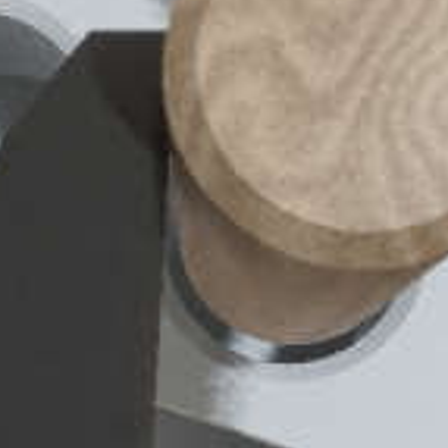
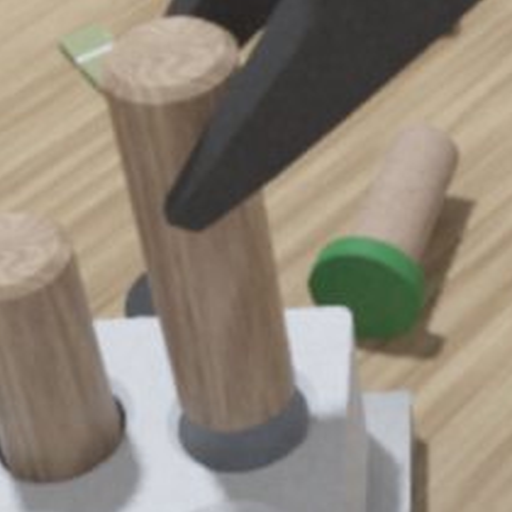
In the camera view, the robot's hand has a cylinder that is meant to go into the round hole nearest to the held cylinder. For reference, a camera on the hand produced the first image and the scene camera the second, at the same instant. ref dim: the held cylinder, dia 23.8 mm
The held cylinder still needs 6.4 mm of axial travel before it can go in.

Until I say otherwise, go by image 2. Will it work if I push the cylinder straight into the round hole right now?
Yes. It's lined up and straight, so push it straight in.
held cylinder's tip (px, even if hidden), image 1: [291, 232]
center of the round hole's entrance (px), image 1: [288, 239]
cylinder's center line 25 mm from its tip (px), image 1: [305, 201]
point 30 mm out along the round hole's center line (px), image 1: [304, 202]
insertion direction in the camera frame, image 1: [-0.06, 0.19, 0.98]
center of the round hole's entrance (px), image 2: [242, 413]
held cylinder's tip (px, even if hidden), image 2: [237, 391]
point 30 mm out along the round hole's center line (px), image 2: [220, 307]
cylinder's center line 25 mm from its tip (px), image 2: [219, 302]
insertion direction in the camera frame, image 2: [0.07, 0.79, 0.60]
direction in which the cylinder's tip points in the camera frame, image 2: [0.07, 0.79, 0.60]
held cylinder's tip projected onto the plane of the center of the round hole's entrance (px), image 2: [242, 413]
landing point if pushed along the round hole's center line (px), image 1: [288, 239]
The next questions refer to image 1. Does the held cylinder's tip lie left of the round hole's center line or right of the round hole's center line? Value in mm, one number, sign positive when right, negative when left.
+0.1
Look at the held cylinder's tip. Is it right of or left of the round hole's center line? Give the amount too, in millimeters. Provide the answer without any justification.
0.1 mm right
